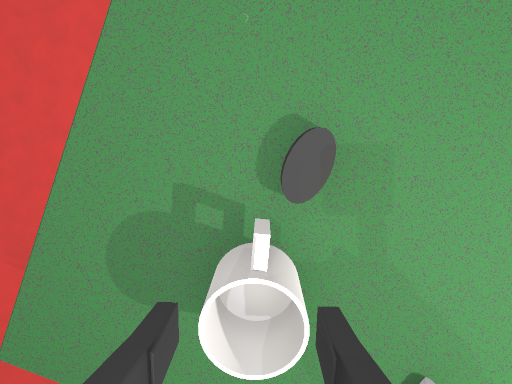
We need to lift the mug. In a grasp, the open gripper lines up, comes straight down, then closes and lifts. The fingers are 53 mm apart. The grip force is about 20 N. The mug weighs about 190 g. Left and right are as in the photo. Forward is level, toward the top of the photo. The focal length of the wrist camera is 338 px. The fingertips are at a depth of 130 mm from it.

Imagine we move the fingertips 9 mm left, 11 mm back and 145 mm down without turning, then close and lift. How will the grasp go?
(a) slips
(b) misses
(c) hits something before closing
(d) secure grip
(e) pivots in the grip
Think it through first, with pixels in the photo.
Open fingertips: (212, 234) and (277, 235)
Their height above the table: 29 mm
Way in: clear.
The fingers overlap it by 35 mm from their tips.
Width at the pads: 13 mm
Once gripped, the pads press on it head-on.
Weight: about 190 g
Center of mass: (255, 293), 52 mm horizontally from the middle of where it's gripped
The pads can hold that.
Answer: d
